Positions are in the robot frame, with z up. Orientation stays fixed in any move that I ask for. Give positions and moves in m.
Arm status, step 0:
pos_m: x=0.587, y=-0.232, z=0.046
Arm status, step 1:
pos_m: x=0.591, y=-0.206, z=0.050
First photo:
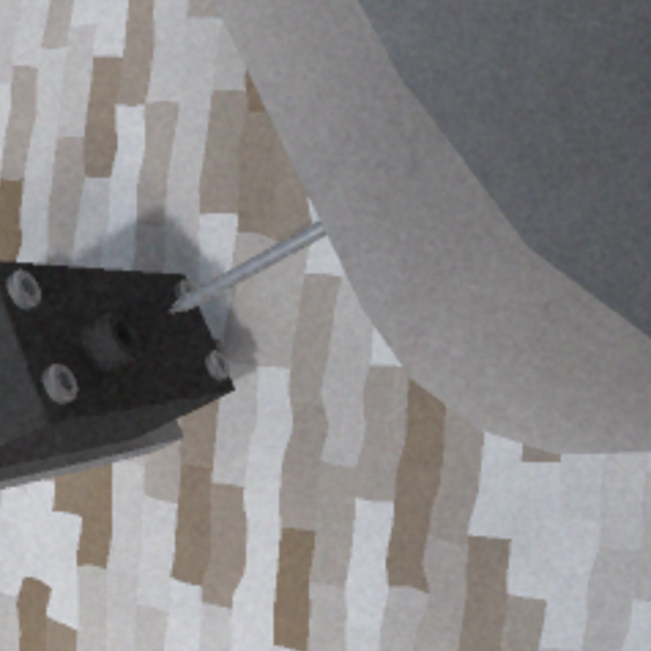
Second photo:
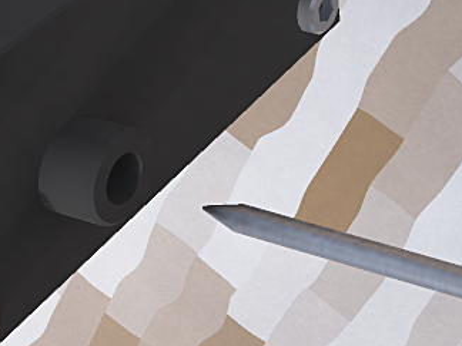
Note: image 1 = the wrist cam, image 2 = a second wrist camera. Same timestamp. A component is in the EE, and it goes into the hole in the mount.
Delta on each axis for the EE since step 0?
x=0.004, y=0.026, z=0.004
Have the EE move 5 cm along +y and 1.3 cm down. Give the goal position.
x=0.591, y=-0.156, z=0.037
